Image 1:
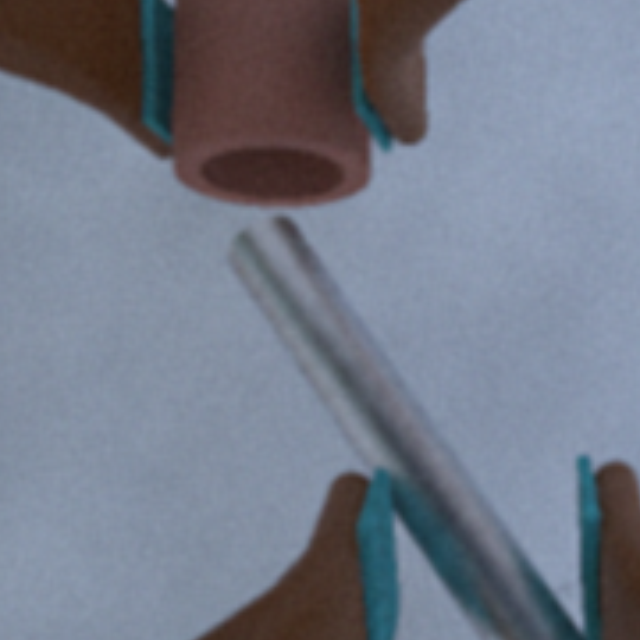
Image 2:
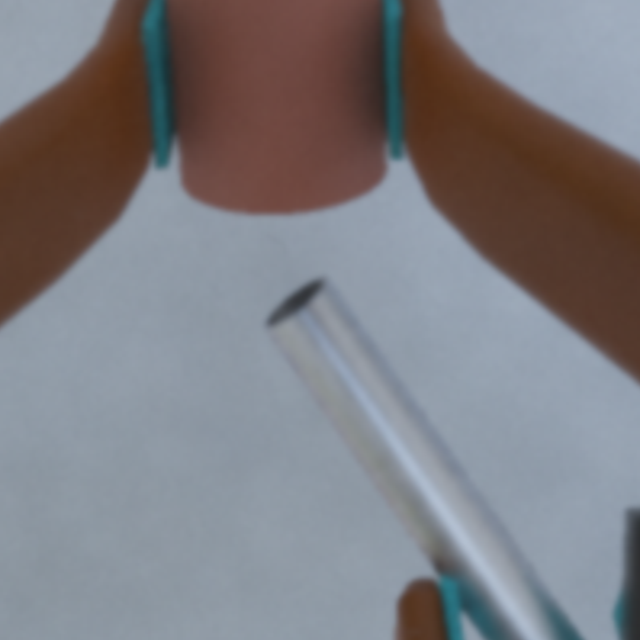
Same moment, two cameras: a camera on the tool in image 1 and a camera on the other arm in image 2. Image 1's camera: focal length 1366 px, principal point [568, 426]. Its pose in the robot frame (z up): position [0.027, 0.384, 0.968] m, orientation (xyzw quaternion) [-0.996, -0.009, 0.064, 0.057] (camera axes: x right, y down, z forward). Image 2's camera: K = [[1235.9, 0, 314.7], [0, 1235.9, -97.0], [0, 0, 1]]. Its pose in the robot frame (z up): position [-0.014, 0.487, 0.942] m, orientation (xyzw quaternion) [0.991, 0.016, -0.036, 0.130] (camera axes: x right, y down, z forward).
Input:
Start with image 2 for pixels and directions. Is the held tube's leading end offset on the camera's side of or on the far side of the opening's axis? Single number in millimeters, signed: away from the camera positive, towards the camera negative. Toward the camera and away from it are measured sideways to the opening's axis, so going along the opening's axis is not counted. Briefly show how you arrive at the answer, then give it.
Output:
Image 2: leading end at [296, 301], opening at [284, 169]
Image 1: leading end at [262, 243], opening at [273, 174]
Let g be the gap along the axis, d the offset away from image 2's camera, and s the offset to the right in image 2
s ≈ 0.5 mm
In image 2 it looks 12.7 mm out along the axis: 0.92 g - 0.39 d = 12.7
In image 1 it looks 7.1 mm out along the axis: 0.93 g + 0.35 d - 0.08 s = 7.1
Solving: g = 10.6 mm, d = -7.7 mm
Final answer: -7.7
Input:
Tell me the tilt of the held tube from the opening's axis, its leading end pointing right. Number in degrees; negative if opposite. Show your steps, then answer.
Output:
Leading end at [296, 301]
30 mm back along its center line: [471, 551]
If it were straight, that would be at [311, 569]
The difference has a component of 157.4 px right
At about 9.92 px/mm, that's 157.4 / 9.92 = 15.9 mm
Its back end leans asin(15.9 / 30) = 32° that way, so its leading end points left
Final answer: -32
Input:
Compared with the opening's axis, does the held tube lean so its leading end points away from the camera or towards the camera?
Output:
away
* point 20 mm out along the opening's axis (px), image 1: [274, 350]
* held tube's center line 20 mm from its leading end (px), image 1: [361, 388]
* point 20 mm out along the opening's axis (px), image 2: [294, 347]
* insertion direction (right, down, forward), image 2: [-0.05, -0.98, -0.19]
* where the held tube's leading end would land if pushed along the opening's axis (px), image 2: [290, 201]
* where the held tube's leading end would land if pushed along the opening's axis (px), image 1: [261, 147]
